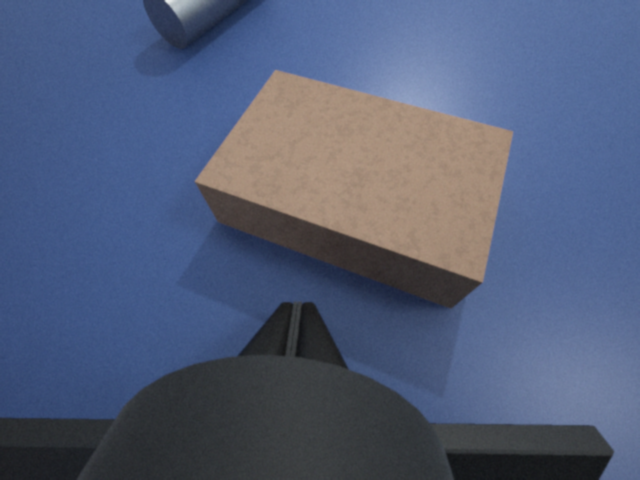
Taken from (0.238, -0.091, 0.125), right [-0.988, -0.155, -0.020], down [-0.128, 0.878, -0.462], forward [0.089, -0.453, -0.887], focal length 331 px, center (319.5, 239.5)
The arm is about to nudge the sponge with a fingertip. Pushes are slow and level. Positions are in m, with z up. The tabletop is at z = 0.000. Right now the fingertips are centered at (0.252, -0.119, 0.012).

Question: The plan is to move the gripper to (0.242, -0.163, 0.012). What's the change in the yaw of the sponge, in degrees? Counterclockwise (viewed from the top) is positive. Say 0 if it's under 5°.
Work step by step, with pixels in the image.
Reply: The push goes from (298, 316) to (343, 211).
In the image, it goes mostly up.
The center of mass is at (356, 179).
The push's line passes through the center of mass.
Pushing up, through the center of mass, slides it with almost no turn.
Answer: 0

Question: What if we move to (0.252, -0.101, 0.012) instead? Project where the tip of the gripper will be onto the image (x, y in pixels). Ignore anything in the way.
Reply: (288, 370)

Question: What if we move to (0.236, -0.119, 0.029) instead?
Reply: (348, 310)

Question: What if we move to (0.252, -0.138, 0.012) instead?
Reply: (308, 264)

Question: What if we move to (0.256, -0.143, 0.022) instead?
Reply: (299, 240)
